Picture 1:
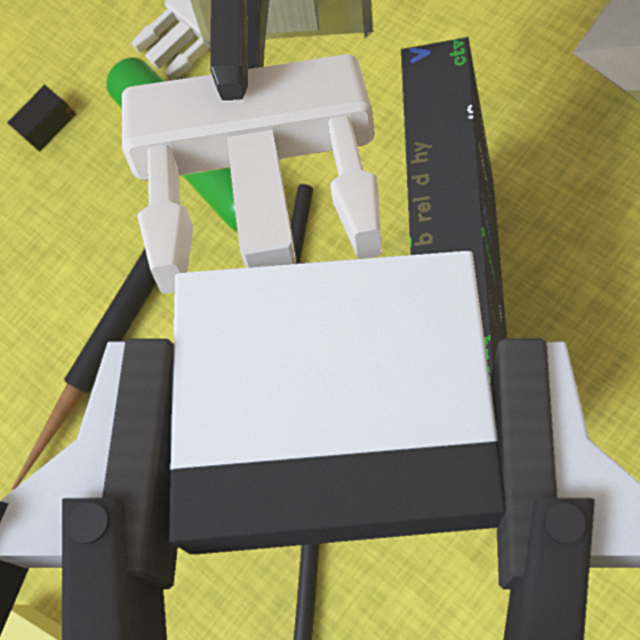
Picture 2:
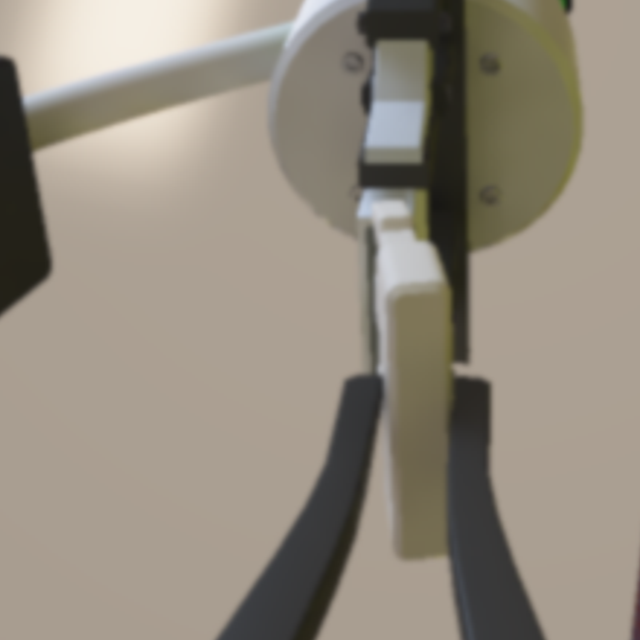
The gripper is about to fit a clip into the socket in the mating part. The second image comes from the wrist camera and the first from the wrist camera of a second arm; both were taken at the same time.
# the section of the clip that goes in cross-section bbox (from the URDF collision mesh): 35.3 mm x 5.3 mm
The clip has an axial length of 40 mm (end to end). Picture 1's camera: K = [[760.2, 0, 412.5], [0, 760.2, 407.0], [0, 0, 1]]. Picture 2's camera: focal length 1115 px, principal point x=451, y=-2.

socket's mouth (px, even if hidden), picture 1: x=328, y=280
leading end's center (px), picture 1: x=269, y=261
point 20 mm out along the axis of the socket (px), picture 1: x=321, y=160
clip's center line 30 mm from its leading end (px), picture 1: x=250, y=127
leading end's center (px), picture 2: x=391, y=293
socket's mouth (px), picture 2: x=388, y=320
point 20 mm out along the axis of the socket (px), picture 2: x=373, y=395
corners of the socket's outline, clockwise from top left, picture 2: x=365, y=224, x=404, y=224, x=409, y=411, x=372, y=410
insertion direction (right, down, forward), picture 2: [0.06, -0.30, 0.95]
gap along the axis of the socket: 4.4 mm
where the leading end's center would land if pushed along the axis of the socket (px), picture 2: x=394, y=278
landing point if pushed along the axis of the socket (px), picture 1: x=270, y=289

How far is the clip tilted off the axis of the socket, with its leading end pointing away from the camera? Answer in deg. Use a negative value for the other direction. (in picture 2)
+9

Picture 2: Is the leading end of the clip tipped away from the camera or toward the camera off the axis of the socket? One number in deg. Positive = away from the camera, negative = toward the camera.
+9

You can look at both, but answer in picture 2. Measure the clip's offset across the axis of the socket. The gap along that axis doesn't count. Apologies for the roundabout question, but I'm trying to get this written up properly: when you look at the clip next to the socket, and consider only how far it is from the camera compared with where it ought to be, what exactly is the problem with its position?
It's too close to the camera

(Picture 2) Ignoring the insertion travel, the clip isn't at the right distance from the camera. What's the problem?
It's too close to the camera.

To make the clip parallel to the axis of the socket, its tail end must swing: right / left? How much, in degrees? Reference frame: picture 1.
right, 5 deg

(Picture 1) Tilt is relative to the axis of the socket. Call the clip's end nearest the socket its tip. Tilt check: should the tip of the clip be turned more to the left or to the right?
left
